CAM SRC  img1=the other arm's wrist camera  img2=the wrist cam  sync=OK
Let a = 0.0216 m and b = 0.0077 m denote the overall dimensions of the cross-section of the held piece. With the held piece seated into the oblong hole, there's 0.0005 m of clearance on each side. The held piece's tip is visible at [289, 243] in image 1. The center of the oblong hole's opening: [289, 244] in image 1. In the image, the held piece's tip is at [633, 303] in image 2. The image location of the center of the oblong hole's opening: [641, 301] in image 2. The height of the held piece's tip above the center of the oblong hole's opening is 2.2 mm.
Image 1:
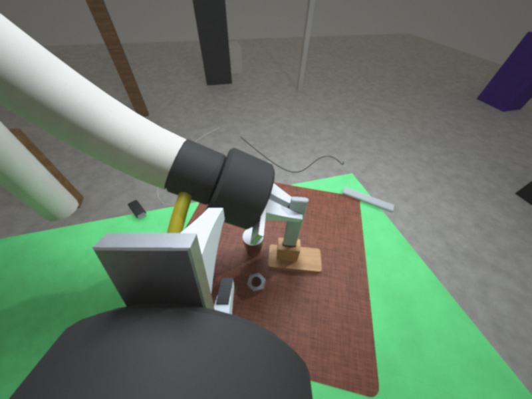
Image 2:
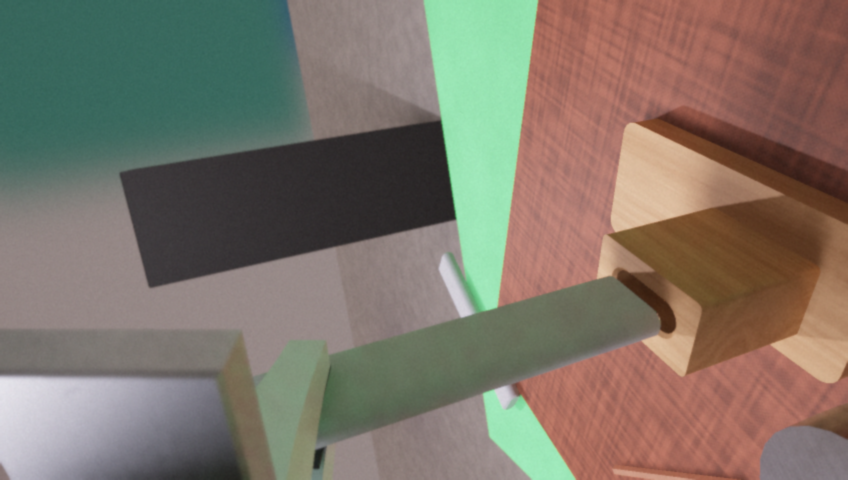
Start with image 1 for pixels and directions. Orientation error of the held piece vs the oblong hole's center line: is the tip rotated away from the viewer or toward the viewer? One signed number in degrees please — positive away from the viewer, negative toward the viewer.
0.0
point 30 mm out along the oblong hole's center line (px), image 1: [291, 234]
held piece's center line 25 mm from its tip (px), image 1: [291, 235]
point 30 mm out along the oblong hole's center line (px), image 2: [538, 333]
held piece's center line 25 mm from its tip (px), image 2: [548, 329]
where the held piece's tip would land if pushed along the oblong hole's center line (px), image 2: [640, 301]
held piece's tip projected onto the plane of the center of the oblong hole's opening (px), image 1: [289, 244]
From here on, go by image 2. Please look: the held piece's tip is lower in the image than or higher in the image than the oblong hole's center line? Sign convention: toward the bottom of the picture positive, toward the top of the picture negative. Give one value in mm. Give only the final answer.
-0.1
